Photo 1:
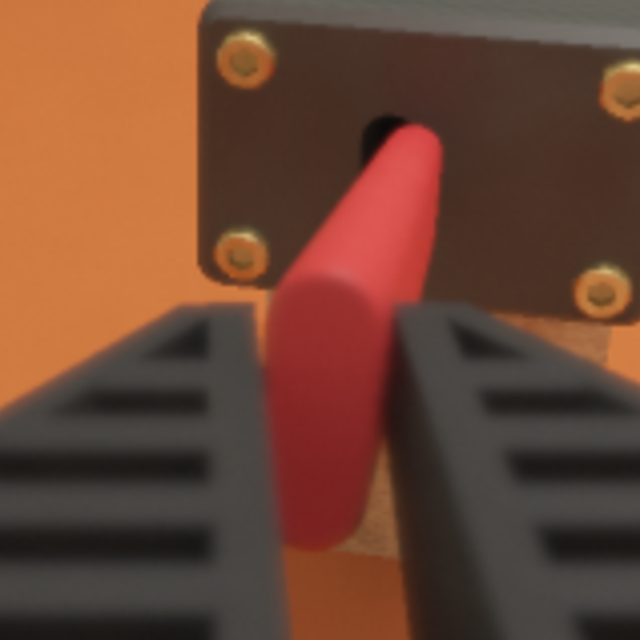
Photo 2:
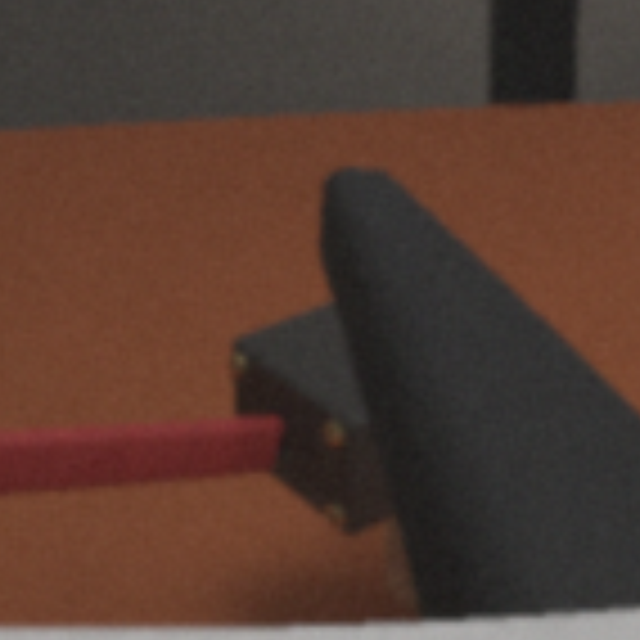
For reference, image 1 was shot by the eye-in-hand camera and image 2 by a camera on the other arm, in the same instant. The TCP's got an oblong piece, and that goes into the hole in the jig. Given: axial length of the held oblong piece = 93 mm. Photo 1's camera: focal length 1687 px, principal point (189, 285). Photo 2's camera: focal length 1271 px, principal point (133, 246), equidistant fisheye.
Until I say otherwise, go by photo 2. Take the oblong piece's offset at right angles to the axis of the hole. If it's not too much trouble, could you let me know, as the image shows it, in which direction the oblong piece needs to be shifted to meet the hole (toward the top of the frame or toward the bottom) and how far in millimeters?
Toward the top of the frame, 1.6 mm
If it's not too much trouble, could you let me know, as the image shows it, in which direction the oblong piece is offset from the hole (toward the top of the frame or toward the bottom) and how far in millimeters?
Toward the bottom of the frame, 1.6 mm
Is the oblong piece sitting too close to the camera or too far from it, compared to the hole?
Too close
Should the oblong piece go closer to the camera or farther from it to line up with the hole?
Farther
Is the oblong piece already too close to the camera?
Yes
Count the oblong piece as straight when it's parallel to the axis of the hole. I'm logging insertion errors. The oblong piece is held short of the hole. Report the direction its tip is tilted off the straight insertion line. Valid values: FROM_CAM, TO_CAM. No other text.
FROM_CAM
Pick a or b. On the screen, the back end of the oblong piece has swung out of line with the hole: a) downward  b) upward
b
